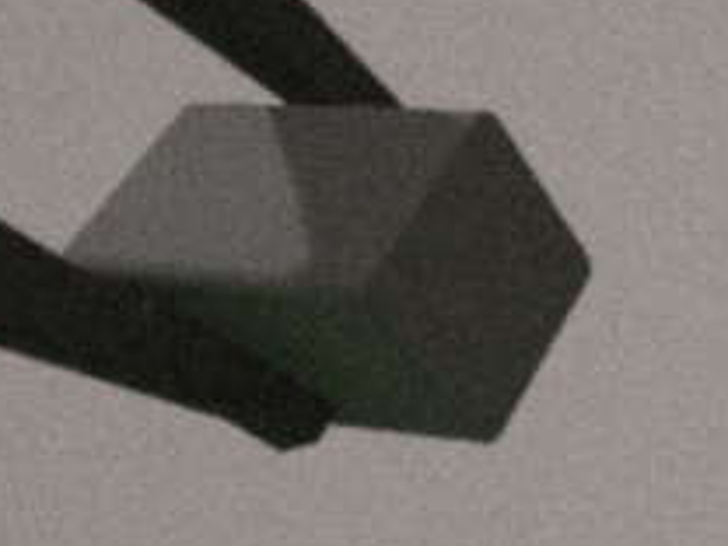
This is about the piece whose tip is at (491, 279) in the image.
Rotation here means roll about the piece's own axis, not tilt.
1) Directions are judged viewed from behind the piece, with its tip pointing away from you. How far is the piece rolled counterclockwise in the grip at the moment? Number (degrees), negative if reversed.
5
